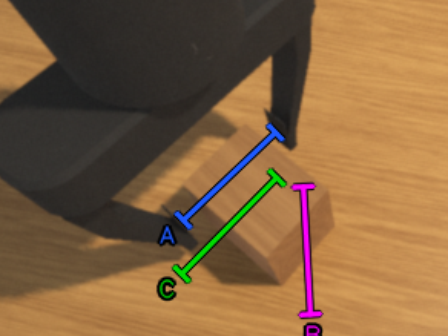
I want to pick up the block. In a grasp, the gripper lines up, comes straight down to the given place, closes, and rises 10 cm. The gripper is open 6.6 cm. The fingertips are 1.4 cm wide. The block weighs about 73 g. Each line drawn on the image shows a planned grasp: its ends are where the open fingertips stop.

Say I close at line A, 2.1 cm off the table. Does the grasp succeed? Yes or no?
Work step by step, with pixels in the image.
Open fingertips: (183, 220) and (275, 132)
Way in: clear.
The fingers overlap it by 3.2 cm from their tips.
Width at the pads: 4.1 cm
Once gripped, the pads press on it head-on.
Weight: about 73 g
Center of mass: (264, 206), 2.6 cm horizontally from the middle of where it's gripped
The pads can hold that.
Answer: Yes
